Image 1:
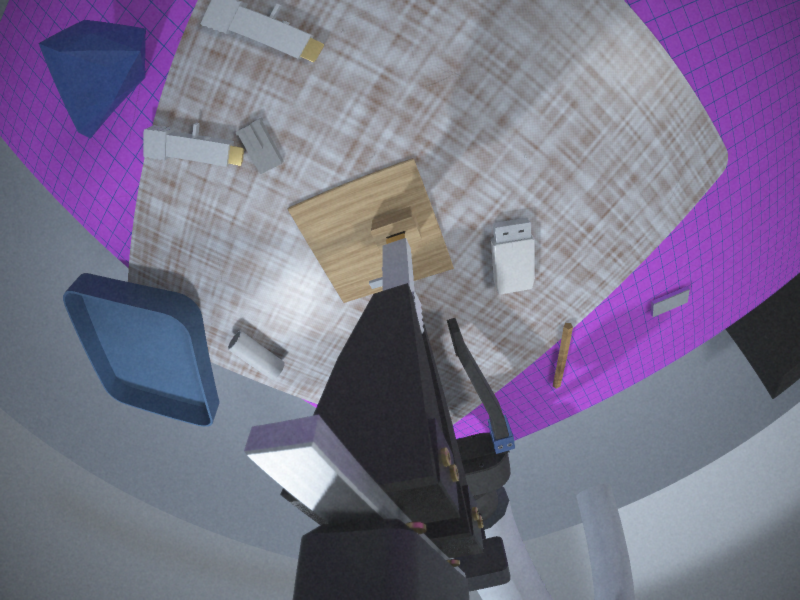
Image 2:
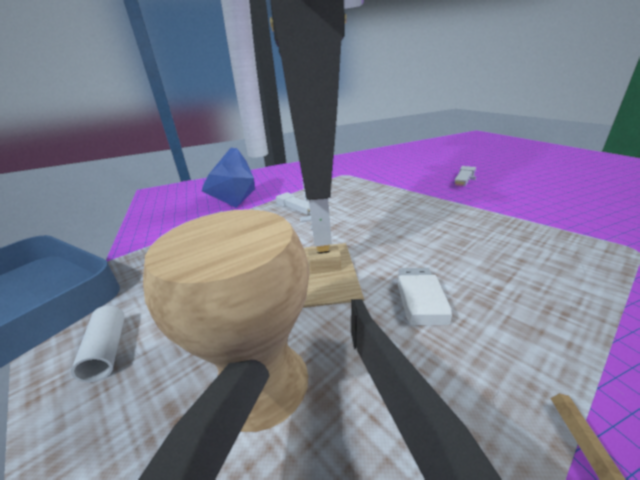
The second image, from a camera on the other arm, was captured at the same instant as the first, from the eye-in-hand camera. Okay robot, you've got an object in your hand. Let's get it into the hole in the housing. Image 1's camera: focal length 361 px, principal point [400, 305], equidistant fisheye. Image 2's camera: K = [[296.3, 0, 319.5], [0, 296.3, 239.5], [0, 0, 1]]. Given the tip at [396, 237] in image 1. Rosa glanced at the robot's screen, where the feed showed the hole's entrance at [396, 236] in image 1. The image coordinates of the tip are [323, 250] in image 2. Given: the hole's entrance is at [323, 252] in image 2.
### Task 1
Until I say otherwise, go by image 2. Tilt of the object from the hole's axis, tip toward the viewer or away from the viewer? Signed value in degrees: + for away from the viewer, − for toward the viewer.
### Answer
8
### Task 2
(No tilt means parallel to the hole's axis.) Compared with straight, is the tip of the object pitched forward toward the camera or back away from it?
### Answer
The tip is pitched back away from the camera.
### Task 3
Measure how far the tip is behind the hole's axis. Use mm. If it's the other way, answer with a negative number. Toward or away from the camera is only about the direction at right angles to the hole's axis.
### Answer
0.1
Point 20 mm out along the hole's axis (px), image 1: [396, 254]
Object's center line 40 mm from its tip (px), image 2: [319, 208]
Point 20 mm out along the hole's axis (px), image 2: [322, 231]
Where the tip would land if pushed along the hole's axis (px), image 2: [323, 252]
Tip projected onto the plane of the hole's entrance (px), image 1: [396, 236]
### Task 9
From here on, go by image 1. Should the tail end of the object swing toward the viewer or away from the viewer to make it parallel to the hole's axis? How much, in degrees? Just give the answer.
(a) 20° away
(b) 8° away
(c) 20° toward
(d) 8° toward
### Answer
d
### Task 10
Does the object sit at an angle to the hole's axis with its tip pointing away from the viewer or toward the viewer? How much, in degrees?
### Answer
Toward, 8°
